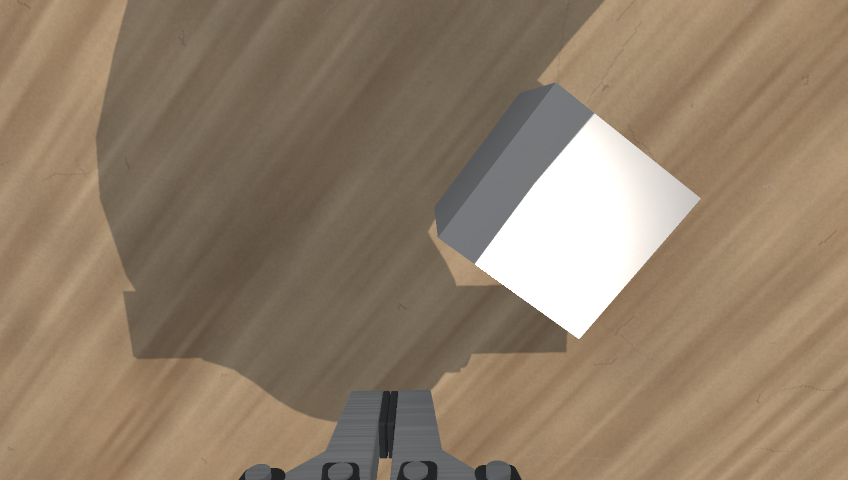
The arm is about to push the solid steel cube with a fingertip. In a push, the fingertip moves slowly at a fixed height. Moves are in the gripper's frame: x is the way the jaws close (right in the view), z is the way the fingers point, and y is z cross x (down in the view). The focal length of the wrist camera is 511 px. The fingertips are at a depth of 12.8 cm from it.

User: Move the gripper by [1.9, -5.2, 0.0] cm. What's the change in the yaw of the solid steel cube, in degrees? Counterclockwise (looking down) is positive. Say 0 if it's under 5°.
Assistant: -23

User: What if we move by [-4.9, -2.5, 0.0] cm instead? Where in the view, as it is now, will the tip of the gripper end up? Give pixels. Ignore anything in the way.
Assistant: [182, 317]

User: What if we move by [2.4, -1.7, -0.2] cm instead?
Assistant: [490, 347]
